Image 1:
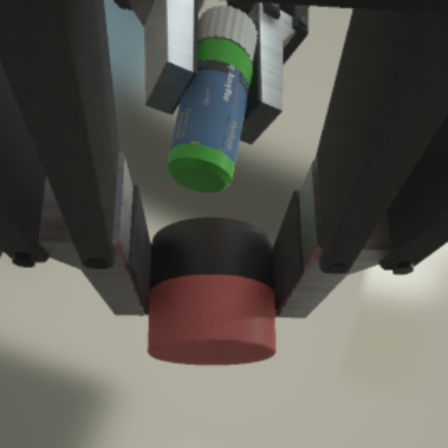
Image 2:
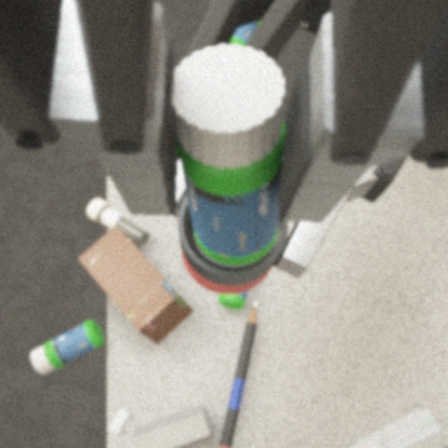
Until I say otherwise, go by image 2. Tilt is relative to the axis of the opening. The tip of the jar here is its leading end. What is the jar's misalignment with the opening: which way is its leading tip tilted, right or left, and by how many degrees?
Right, 7 degrees
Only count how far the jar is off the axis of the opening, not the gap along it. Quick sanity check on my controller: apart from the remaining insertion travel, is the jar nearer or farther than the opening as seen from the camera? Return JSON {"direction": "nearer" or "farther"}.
{"direction": "nearer"}
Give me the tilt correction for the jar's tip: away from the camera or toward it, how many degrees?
Away from the camera, 11°
